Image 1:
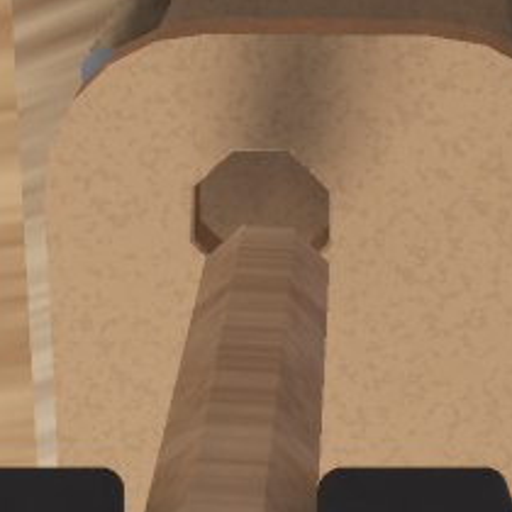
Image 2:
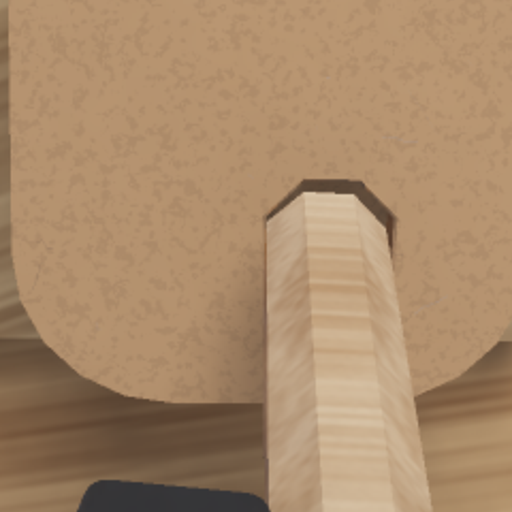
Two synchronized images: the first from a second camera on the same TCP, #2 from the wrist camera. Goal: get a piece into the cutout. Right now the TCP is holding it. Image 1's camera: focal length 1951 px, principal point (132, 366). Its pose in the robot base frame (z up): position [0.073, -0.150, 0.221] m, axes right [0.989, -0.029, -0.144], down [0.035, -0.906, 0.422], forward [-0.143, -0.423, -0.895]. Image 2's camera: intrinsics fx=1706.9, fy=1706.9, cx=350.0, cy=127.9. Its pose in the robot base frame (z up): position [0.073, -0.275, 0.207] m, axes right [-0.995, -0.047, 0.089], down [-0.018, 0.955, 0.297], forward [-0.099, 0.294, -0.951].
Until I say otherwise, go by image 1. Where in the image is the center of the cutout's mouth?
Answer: (260, 216)
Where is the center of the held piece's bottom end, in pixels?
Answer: (266, 283)
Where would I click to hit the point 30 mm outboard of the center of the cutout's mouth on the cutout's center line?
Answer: (228, 349)
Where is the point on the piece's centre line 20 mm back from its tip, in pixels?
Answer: (255, 363)
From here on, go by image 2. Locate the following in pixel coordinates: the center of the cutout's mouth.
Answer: (329, 243)
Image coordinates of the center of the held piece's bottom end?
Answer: (324, 245)
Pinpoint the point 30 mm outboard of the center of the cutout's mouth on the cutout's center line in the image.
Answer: (357, 374)
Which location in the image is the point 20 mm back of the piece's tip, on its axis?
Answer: (332, 348)
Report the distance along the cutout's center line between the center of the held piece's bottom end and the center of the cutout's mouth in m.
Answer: 0.009 m
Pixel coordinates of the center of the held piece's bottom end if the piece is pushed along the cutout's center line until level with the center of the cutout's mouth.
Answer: (317, 213)
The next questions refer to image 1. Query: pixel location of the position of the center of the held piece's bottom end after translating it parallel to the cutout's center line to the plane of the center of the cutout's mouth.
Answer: (274, 247)
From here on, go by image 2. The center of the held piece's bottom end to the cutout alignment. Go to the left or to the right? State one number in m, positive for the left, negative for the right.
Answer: -0.001
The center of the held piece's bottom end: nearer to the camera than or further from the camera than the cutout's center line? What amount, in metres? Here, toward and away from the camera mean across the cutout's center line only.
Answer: 0.003 m nearer
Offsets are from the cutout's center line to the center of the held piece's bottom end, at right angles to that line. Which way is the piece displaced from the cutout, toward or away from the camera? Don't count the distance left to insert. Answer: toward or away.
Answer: toward
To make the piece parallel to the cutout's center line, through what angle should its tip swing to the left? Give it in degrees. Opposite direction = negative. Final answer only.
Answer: +3.0
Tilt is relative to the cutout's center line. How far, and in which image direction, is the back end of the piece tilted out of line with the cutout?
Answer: 3.0° to the left
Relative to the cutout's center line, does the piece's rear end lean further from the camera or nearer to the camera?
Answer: Further
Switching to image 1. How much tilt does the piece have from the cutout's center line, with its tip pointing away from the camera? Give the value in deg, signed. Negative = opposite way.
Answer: +4.2
